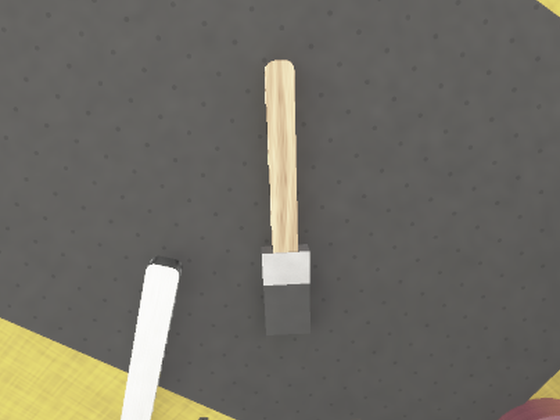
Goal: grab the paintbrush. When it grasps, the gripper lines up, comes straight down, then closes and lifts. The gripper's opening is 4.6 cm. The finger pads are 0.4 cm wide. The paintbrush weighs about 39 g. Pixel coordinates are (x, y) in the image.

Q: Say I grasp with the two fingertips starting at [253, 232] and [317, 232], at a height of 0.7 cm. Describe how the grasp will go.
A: It's held firmly, and lifts cleanly.
